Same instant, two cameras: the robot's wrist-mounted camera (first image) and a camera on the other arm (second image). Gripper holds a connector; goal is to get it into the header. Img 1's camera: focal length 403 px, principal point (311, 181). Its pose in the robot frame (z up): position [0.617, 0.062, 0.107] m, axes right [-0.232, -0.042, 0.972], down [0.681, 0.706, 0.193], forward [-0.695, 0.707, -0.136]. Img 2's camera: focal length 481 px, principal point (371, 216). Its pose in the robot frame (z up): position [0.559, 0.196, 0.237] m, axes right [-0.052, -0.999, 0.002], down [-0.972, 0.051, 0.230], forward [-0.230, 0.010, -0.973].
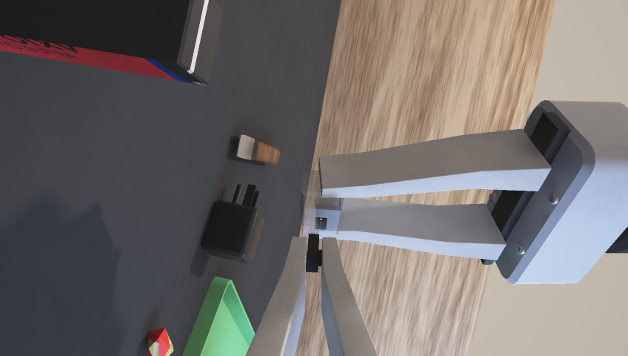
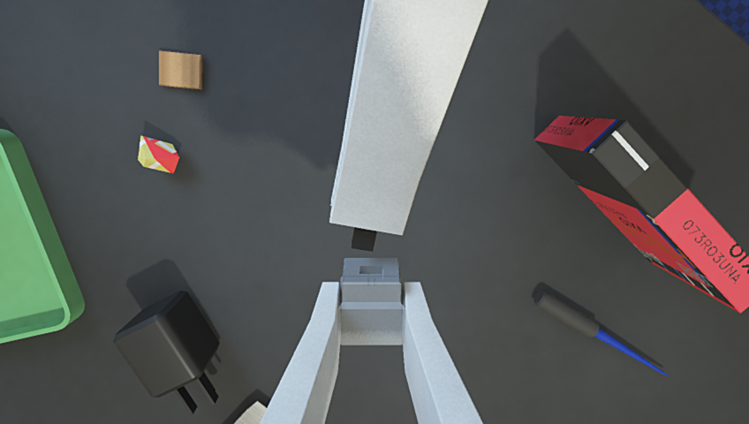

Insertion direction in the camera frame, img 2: [0.00, 0.91, 0.42]
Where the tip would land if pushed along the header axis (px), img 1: (313, 227)
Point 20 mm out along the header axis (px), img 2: (371, 213)
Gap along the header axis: 6.7 mm
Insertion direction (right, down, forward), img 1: [0.03, -0.67, 0.74]
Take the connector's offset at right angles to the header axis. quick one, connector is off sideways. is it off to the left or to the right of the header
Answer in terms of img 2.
to the left
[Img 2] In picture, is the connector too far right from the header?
No
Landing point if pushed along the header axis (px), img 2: (362, 265)
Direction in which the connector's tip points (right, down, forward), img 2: [-0.18, 0.90, 0.40]
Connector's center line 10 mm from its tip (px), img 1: (312, 255)
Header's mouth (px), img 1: (320, 223)
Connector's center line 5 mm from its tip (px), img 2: (364, 233)
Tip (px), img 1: (313, 239)
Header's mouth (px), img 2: (371, 269)
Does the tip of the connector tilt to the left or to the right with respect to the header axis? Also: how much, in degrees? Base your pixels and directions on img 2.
10.6 deg left
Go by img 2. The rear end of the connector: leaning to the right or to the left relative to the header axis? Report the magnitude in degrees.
10.6 deg right
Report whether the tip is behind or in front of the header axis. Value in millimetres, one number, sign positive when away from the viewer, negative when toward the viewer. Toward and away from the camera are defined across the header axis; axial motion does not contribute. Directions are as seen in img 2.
2.9
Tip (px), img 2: (361, 247)
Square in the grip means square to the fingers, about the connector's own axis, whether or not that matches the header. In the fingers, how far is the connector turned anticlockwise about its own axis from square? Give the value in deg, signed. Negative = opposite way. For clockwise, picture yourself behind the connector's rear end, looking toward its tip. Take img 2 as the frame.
-2.4
